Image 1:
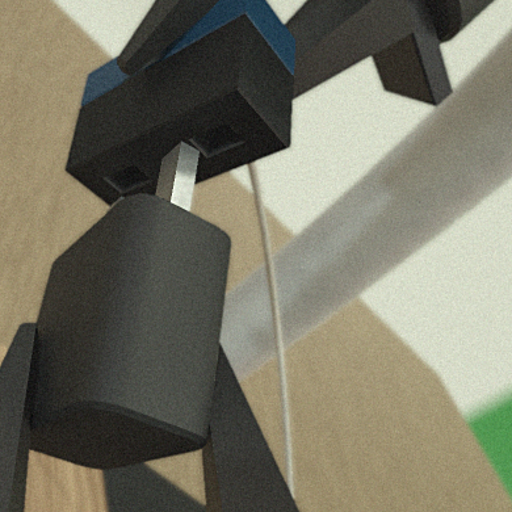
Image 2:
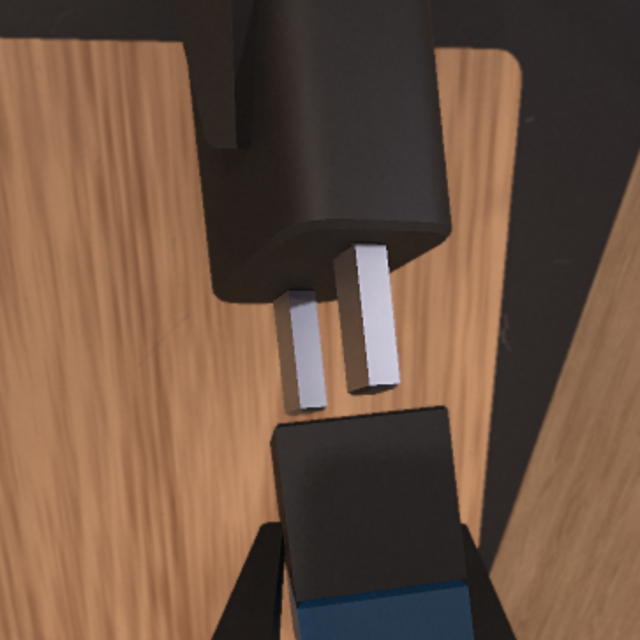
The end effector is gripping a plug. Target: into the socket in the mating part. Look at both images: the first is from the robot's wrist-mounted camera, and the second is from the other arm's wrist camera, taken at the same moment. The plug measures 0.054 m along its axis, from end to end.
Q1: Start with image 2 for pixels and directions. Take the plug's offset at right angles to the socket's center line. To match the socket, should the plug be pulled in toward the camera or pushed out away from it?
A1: Pulled in
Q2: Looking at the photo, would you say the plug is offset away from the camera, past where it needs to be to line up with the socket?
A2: Yes
